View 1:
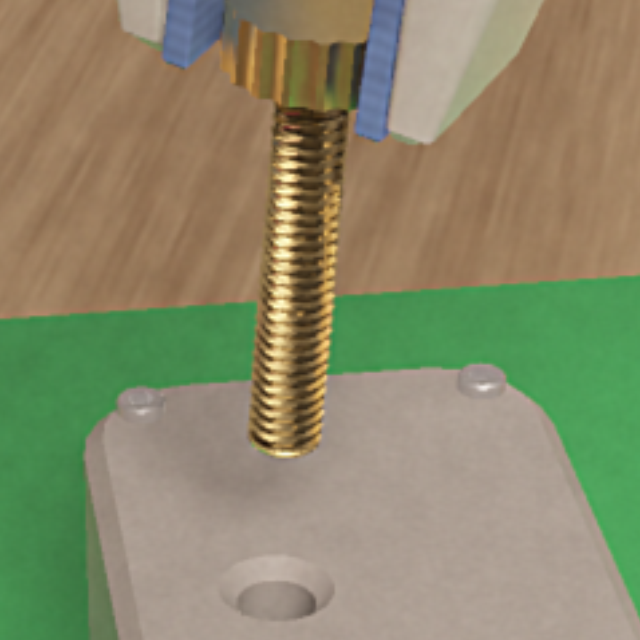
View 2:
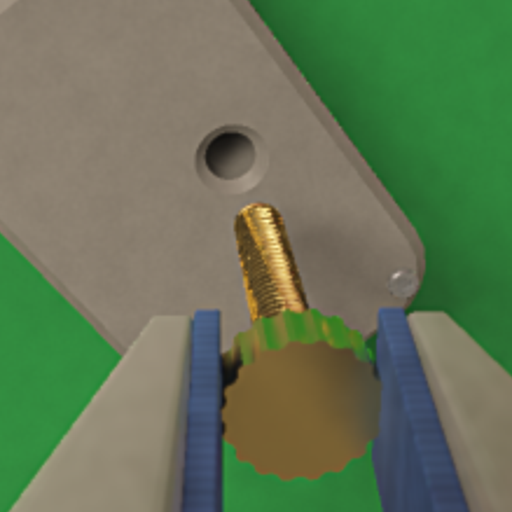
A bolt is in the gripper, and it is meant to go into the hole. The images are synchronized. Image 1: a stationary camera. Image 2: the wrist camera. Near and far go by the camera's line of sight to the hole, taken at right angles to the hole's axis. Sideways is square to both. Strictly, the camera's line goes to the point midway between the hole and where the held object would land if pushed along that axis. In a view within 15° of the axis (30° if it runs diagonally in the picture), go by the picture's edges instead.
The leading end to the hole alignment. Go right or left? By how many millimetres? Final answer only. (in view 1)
left, 0.5 mm

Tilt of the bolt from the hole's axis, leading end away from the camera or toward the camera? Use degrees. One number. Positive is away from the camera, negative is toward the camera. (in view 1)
2.3

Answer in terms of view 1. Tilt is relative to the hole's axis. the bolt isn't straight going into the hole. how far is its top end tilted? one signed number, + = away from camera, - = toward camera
-2.3°

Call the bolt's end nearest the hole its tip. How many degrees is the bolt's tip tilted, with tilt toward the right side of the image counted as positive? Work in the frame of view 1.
-3.9°

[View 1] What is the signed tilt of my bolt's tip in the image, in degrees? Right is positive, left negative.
-3.9°

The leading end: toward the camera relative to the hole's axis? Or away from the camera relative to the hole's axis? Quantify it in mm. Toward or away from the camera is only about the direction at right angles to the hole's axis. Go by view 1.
away, 3.7 mm

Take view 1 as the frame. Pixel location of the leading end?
(283, 439)

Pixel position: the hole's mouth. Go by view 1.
(276, 587)

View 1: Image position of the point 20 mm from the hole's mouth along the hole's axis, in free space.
(277, 371)

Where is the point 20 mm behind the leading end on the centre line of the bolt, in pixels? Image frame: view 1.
(302, 221)

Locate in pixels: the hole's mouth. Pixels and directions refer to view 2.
(232, 160)

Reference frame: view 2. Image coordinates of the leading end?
(258, 224)

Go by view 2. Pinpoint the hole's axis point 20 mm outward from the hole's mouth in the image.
(261, 227)

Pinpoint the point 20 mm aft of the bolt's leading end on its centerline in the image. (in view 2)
(278, 307)

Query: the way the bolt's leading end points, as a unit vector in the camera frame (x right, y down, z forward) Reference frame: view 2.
[-0.11, -0.44, 0.89]

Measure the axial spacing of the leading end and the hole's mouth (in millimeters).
11.6 mm

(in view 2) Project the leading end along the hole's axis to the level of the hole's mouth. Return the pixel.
(242, 186)

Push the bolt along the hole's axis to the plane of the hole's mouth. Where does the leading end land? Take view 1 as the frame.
(283, 561)

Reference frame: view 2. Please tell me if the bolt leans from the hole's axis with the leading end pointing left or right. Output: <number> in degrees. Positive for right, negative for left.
4.1

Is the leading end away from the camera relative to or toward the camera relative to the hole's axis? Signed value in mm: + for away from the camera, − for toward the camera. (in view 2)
3.8

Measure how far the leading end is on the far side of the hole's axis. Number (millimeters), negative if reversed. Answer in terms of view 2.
3.8
